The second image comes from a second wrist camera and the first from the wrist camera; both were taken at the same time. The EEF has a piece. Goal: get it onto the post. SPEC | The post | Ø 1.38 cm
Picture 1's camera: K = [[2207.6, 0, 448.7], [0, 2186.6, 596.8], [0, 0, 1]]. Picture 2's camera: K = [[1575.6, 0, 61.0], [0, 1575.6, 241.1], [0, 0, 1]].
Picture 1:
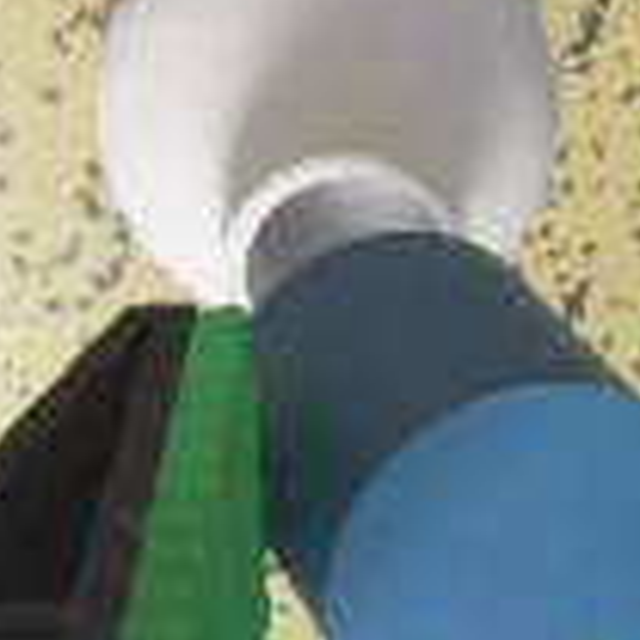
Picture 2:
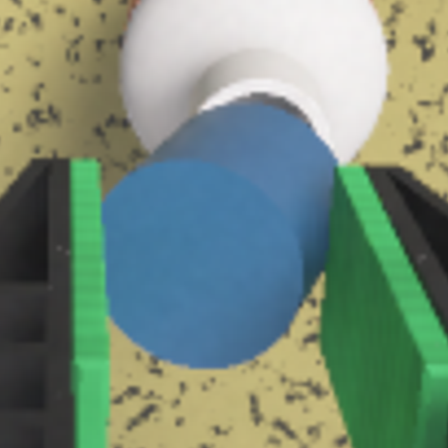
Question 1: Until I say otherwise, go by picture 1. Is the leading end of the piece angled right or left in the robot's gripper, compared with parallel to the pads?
Left

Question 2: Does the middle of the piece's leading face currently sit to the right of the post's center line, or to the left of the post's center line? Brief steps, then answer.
Leading end at (384, 395), post at (347, 274)
Gap along the axis ≈ 14.1 mm
Pushed straight on, it lands at (369, 278)
Its miss has a component of 21.3 px right
Scale that way ≈ 18.3 px/mm
Offset = 21.3 / 18.3 = 1.2 mm
Final answer: Right

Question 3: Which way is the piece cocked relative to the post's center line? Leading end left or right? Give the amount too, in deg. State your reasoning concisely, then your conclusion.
Leading end at (384, 395)
10 mm back along its center line: (460, 490)
If it were straight, that would be at (397, 495)
The difference has a component of 62.6 px right
At about 21.88 px/mm, that's 62.6 / 21.88 = 2.9 mm
Its rear end leans asin(2.9 / 10) = 17° that way, so its leading end points left
Final answer: Left, 17°

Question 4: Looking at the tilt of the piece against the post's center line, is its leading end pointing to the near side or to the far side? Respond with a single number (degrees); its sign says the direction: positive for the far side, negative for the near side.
-2
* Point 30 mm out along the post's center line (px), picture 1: (378, 558)
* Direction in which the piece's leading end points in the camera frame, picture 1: [-0.37, -0.51, 0.78]
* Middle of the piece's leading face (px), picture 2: (250, 198)
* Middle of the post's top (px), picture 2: (258, 148)
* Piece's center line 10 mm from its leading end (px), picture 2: (217, 236)
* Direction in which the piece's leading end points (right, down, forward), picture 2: [0.37, -0.34, 0.86]
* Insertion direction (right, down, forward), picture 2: [0.09, -0.39, 0.92]
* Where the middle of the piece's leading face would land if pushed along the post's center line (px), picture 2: (246, 145)

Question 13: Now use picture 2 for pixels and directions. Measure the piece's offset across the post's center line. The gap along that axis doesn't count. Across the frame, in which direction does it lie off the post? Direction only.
left

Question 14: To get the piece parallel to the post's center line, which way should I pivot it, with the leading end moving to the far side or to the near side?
Near side
